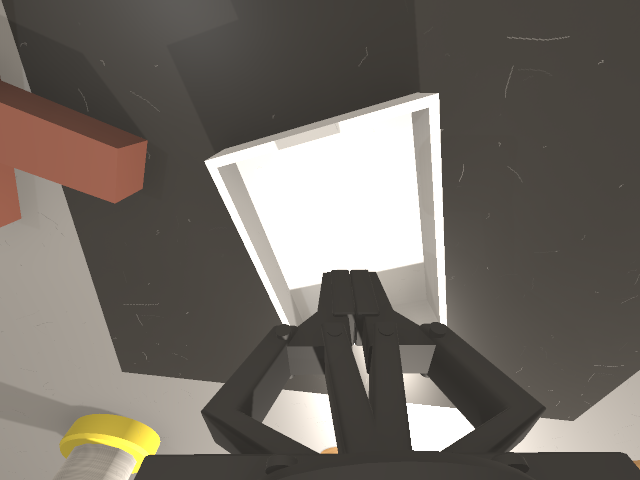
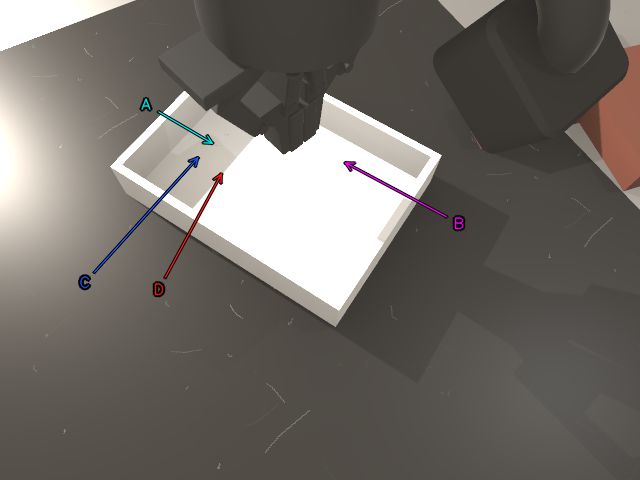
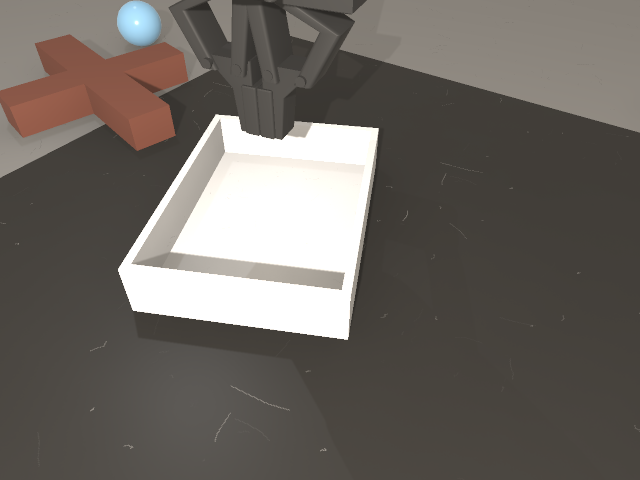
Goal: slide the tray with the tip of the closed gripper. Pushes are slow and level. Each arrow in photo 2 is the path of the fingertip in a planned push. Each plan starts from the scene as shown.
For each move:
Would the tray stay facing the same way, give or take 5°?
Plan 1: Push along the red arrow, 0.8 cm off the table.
No.
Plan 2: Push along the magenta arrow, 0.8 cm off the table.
No.
